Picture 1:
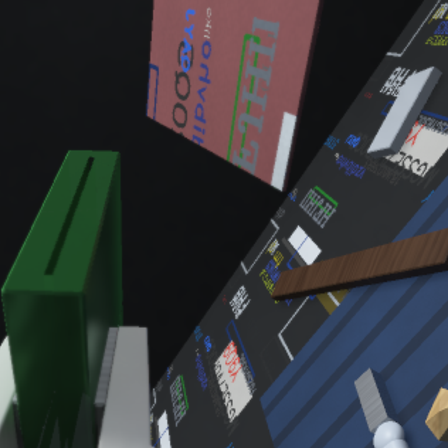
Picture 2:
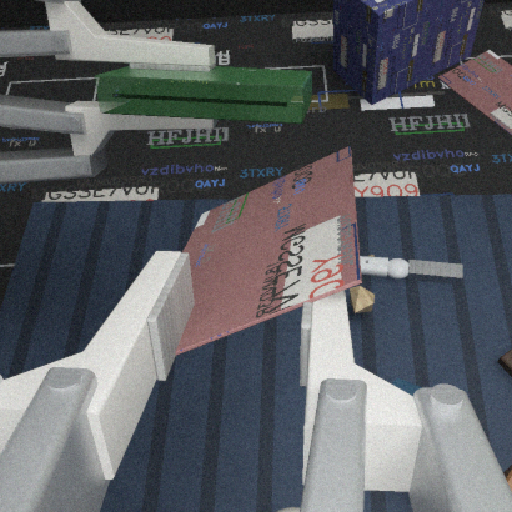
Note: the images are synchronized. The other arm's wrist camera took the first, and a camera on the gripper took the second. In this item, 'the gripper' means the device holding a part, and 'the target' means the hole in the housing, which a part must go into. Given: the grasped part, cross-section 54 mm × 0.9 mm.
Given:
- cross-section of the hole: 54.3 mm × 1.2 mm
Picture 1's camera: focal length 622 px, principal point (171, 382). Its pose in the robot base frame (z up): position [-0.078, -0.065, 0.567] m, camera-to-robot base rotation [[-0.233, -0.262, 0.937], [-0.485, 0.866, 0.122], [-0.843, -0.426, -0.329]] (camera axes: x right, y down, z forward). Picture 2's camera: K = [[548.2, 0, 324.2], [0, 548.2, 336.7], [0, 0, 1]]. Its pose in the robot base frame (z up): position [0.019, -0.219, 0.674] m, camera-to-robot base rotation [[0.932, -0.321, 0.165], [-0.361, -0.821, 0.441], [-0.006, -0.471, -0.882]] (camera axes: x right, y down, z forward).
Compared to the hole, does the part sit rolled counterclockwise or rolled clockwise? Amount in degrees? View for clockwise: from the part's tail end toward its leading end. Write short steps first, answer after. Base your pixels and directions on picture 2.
Across its leading end, its midline runs from (206, 213) to (346, 148)
Matched to the hole, that would run from (194, 178) to (352, 185)
So it's rolled about 27° counterclockwise
Answer: 27° counterclockwise
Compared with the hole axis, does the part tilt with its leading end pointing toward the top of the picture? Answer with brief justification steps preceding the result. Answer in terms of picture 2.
Leading end at (273, 182)
50 mm back along its center line: (255, 250)
If it were straight, that would be at (249, 238)
The difference has a component of 12.3 px toward the bottom of the picture
At about 3.81 px/mm, that's 12.3 / 3.81 = 3.2 mm
Its tail end leans asin(3.2 / 50) = 4° that way, so its leading end points toward the top of the picture
Answer: yes
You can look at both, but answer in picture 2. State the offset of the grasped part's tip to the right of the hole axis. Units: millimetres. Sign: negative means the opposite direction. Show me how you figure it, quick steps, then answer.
Leading end at (273, 182), hole at (199, 100)
Gap along the axis ≈ 3.6 mm
Pushed straight in, it lands at (275, 179)
Its miss has a component of 69.5 px right
Scale that way ≈ 3.11 px/mm
Offset = 69.5 / 3.11 = 22.3 mm
Answer: 22.3
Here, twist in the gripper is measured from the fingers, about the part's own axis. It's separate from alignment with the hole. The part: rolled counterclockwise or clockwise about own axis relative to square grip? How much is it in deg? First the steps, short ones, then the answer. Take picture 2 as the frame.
Across its leading end, its midline runs from (206, 213) to (346, 148)
Square in the fingers, that would run from (194, 178) to (352, 185)
So it's rolled about 27° counterclockwise
Answer: 27° counterclockwise
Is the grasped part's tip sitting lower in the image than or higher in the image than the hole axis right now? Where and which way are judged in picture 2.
lower
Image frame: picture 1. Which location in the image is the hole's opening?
(74, 203)
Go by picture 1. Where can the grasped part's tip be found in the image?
(205, 148)
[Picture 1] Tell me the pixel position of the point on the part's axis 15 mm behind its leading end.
(215, 64)
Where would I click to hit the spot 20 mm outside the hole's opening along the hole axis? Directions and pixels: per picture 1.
(66, 75)
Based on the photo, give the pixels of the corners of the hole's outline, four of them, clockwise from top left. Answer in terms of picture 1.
(88, 158), (94, 158), (53, 271), (45, 271)
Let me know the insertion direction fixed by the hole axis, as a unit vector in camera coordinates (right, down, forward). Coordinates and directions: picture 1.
[-0.03, 0.81, 0.59]
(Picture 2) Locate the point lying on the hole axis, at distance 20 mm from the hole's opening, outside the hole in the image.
(182, 110)
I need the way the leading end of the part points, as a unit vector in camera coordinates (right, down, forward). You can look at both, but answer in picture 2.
[0.02, -0.57, 0.82]
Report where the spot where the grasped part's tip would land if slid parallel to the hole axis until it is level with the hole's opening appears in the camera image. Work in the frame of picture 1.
(204, 166)
